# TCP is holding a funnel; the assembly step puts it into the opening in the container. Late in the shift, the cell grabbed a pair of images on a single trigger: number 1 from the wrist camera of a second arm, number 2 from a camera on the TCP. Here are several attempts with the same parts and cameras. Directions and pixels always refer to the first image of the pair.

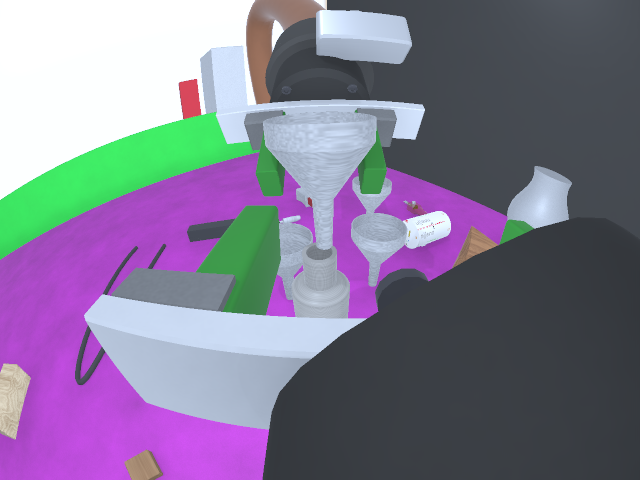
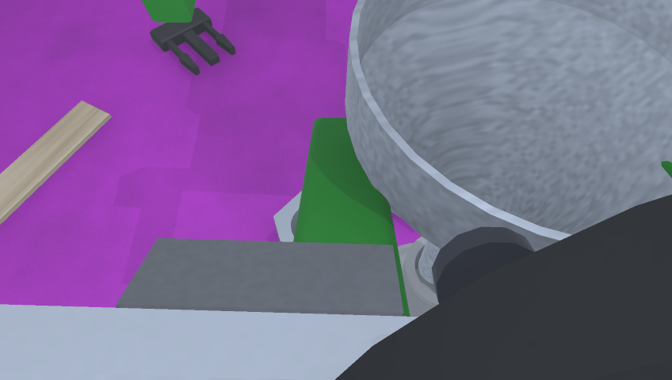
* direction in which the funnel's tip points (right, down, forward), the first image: [0.04, 0.82, 0.58]
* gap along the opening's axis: 3.3 mm

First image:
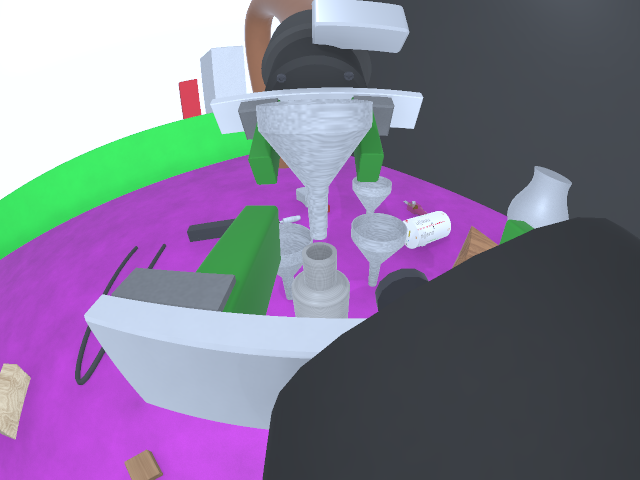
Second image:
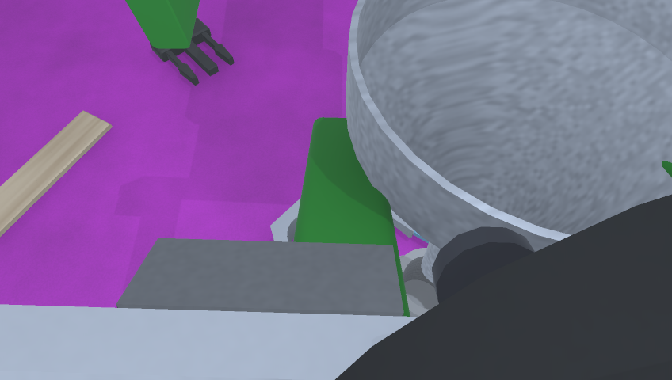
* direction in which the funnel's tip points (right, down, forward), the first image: [0.03, 0.82, 0.58]
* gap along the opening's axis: 10.1 mm
